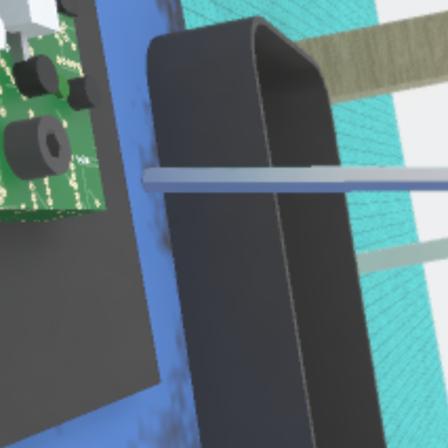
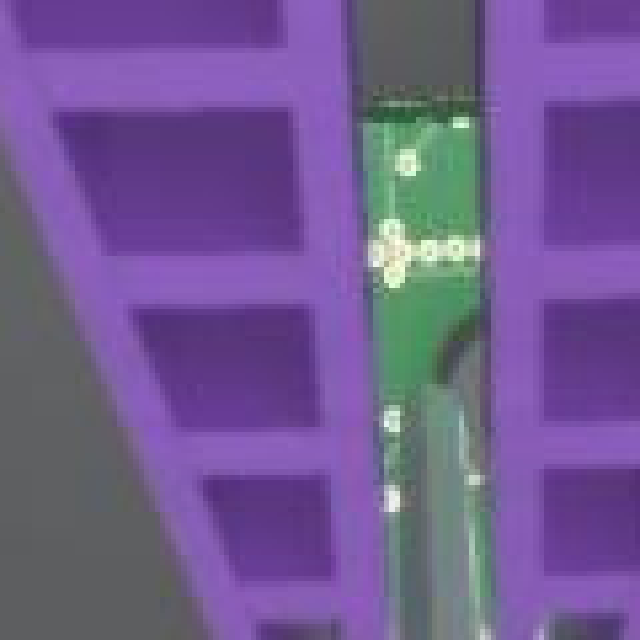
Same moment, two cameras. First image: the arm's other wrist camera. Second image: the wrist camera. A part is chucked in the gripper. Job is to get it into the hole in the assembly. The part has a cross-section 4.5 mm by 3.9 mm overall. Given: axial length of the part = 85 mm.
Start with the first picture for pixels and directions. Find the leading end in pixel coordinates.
(146, 180)
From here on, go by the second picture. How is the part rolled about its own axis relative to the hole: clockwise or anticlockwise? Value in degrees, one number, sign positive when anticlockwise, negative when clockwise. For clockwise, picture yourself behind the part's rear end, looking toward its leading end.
11.6
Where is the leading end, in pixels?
(432, 417)
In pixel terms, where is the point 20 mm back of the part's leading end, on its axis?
(435, 493)
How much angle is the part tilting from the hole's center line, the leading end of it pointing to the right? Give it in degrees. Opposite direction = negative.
10.1
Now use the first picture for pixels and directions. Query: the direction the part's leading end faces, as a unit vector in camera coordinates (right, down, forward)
[-1.00, 0.00, 0.10]
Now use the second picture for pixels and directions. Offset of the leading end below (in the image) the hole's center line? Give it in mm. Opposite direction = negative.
-2.9
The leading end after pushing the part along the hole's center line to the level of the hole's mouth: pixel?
(388, 366)
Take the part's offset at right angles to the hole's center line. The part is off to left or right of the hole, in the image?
Left
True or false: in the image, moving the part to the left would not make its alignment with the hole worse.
False
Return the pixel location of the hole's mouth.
(520, 406)
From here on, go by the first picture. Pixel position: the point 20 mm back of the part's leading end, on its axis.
(260, 179)
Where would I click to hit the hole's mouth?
(55, 144)
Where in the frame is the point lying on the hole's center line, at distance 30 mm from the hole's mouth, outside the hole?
(218, 112)
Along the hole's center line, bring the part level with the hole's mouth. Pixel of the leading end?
(55, 197)
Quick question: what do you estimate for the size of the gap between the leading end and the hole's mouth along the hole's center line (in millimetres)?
16.6
